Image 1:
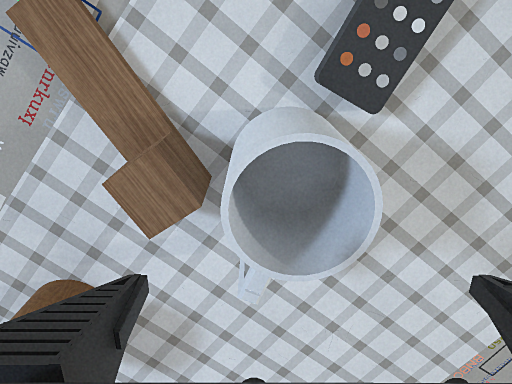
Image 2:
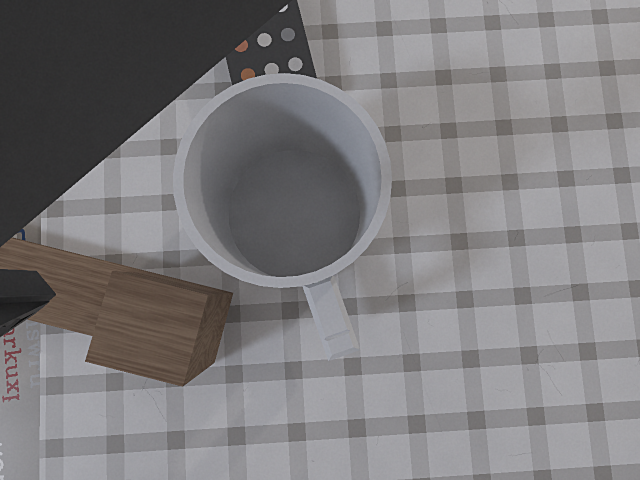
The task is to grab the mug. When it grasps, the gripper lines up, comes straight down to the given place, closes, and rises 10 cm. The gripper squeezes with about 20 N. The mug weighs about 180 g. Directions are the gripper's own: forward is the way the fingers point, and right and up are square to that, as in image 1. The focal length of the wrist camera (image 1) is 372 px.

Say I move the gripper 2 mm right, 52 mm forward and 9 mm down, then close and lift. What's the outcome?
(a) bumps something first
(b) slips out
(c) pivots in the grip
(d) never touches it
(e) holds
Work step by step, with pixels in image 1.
Open fingertips: (186, 232) and (408, 232)
Their height above the table: 82 mm
Way in: clear.
Between the pads: nothing. They close 5 mm short of it.
Answer: d

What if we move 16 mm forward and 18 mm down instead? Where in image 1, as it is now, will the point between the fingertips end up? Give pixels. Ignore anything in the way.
(300, 298)

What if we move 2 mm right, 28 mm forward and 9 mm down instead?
(303, 261)

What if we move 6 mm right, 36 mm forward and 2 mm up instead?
(312, 226)

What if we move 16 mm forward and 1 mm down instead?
(303, 260)
